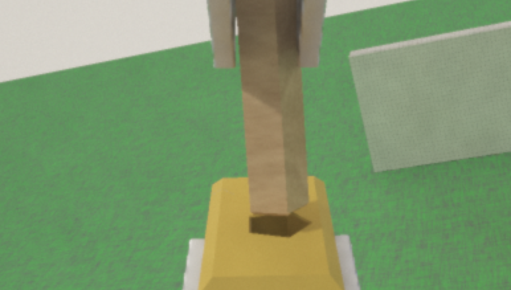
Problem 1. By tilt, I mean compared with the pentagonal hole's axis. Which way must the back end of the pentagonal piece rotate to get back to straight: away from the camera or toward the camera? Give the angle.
Toward the camera, 5°
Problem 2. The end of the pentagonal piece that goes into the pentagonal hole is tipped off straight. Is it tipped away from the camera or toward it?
toward
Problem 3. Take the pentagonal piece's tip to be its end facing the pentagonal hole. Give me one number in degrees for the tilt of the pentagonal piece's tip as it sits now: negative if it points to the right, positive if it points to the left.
-2°
